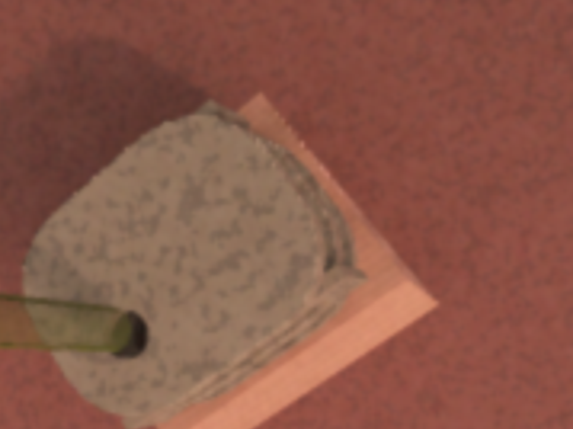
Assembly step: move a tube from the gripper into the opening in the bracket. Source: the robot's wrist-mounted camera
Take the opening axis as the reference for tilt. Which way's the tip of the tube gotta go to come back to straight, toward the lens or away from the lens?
Away
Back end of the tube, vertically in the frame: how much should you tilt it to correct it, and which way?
3°, down
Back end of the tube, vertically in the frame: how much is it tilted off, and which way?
3°, up
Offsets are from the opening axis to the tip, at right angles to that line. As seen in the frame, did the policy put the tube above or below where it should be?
Above
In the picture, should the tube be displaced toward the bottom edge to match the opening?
Yes
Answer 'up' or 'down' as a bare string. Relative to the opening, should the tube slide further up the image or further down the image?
down
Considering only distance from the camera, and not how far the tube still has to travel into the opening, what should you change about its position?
Move it closer to the camera
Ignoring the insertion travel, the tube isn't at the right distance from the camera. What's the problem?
It's too far from the camera.
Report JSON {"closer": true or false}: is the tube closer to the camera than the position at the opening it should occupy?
{"closer": false}
